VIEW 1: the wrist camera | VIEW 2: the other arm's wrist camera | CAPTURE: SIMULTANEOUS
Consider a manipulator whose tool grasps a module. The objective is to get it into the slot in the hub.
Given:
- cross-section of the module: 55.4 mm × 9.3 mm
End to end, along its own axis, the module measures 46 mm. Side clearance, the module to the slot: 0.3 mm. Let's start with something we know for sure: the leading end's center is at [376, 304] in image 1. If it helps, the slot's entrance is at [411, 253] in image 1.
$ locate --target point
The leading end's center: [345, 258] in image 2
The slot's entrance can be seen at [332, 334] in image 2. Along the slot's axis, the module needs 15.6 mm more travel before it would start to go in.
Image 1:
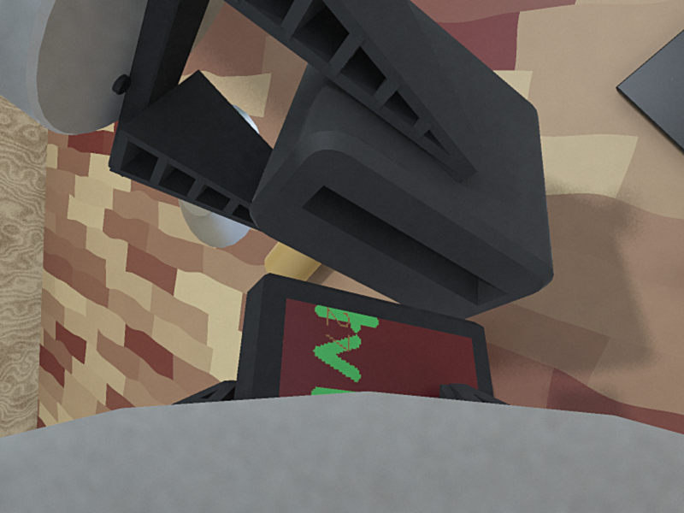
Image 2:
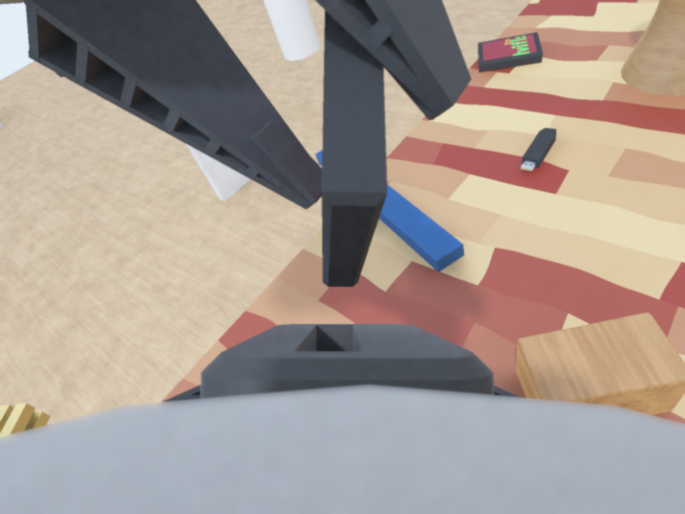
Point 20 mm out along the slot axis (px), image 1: [402, 329]
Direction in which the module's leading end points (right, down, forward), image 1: [0.01, -0.89, 0.46]
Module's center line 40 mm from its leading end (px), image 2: [345, 89]
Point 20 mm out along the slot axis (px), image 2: [332, 239]
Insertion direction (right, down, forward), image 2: [0.00, 1.00, -0.08]
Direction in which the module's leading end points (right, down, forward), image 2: [0.00, 0.96, -0.29]
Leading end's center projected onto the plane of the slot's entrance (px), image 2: [345, 336]
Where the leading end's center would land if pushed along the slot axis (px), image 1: [385, 247]
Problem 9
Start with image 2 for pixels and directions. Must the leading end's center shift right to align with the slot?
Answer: No
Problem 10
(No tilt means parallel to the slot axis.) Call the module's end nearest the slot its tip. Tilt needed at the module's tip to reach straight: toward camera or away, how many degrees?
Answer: Away, 12°
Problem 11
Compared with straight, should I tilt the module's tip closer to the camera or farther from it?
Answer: Farther from the camera.
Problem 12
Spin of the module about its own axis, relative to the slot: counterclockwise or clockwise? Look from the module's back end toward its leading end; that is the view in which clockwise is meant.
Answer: Counterclockwise
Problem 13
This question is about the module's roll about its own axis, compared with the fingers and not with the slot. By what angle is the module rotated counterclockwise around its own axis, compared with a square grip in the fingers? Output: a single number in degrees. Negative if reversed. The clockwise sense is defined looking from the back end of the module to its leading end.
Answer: -30
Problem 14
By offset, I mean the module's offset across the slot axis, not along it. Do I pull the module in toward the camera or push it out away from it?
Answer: Push it out away from the camera, 5.7 mm.
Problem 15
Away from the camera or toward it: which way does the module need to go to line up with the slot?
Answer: away
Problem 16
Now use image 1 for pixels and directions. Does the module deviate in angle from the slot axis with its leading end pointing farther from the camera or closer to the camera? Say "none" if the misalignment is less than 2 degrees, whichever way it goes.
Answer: Closer
